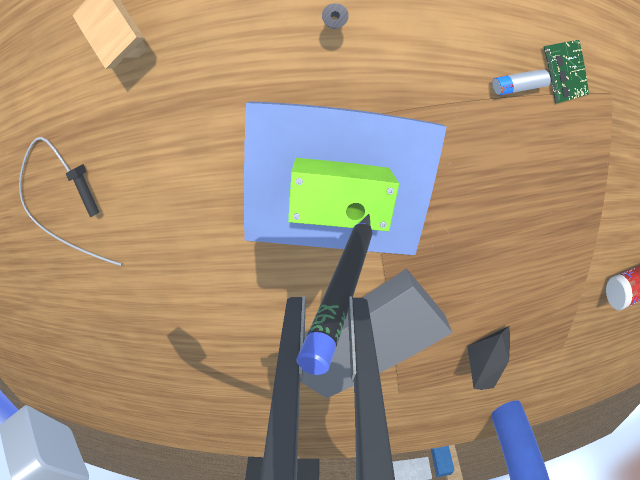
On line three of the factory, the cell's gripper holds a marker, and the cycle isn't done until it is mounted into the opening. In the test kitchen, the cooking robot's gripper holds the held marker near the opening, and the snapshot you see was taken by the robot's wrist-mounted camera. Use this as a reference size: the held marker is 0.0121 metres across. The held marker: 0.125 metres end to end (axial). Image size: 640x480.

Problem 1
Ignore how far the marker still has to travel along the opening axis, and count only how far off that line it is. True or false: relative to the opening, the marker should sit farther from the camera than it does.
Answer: False
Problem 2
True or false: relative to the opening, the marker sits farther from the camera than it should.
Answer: True
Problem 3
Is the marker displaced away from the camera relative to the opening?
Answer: Yes
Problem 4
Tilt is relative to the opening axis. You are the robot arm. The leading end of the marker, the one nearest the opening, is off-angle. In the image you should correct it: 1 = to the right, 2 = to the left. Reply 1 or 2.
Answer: 2
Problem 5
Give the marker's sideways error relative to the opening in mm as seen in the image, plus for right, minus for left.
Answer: +8.0 mm
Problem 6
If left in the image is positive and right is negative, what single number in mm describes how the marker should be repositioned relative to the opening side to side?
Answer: +8.0 mm
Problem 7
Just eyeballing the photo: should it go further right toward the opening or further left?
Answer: It should go further left.
